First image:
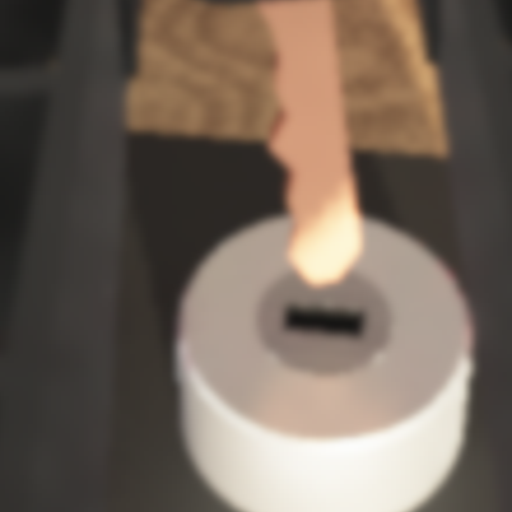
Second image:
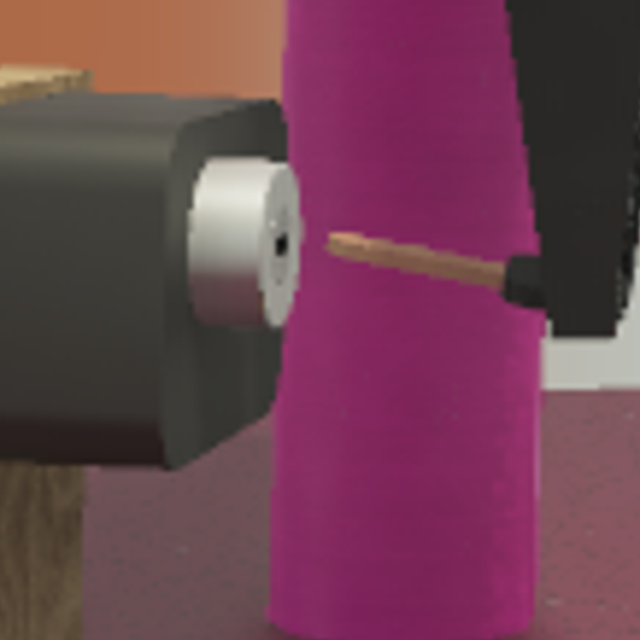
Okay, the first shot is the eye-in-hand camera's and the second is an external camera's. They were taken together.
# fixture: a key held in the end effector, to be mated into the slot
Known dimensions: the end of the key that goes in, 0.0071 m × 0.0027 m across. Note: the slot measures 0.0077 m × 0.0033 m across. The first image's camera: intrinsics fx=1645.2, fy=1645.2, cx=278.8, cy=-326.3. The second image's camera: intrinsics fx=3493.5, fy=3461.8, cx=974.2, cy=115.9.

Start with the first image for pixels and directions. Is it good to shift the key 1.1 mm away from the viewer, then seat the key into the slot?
Not yet. Swing the key's back end 7.5 degrees to the right and 10.5 degrees toward the viewer, pivoting on its tip. Twist it 7.7 degrees clockwise, as seen from its back end. Then make that move, and guide it straight in.
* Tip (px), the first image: (323, 271)
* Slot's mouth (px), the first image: (324, 319)
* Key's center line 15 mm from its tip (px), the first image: (305, 131)
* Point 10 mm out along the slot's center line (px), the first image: (326, 244)
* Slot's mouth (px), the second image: (281, 245)
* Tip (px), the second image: (328, 240)
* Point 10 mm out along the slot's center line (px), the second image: (341, 248)
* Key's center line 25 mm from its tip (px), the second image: (478, 270)
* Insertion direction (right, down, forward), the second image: [-1.00, -0.04, 0.04]
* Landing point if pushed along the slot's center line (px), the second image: (282, 238)
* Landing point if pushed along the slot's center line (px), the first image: (321, 329)
